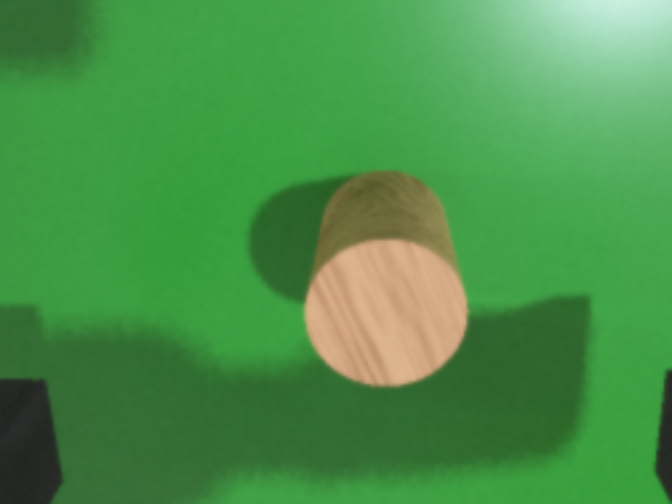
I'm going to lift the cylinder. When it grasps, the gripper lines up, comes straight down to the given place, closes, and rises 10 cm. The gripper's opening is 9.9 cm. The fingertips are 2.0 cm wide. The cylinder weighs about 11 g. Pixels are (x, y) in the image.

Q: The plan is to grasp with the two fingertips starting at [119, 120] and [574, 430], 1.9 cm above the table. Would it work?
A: Yes
